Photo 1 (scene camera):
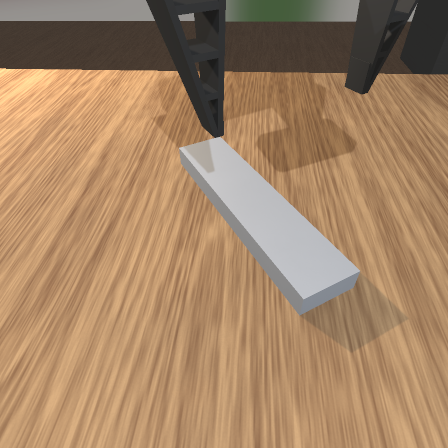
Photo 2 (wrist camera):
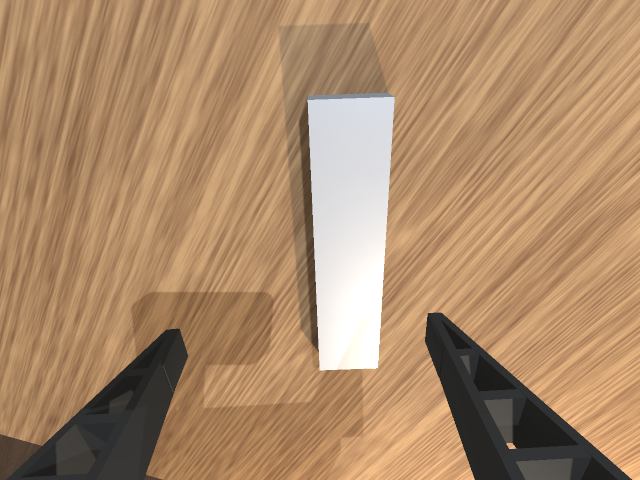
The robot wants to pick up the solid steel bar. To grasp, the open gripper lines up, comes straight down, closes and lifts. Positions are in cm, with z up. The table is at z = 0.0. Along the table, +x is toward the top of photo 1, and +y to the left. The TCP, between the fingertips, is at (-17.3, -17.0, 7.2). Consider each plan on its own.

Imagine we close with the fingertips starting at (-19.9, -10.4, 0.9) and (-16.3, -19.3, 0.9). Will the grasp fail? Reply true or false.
false

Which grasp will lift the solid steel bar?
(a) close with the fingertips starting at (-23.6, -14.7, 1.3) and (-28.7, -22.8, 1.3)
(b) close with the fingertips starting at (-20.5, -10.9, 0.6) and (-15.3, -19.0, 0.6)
(b)

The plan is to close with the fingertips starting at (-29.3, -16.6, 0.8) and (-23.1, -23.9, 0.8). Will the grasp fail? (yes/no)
yes

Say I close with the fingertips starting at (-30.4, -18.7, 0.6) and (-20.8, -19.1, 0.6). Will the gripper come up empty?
Yes.

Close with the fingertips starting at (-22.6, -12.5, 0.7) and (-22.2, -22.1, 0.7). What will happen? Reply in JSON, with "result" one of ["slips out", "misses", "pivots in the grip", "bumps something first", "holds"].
{"result": "pivots in the grip"}

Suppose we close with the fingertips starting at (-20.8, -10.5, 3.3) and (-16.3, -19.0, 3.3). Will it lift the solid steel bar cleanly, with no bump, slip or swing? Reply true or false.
false
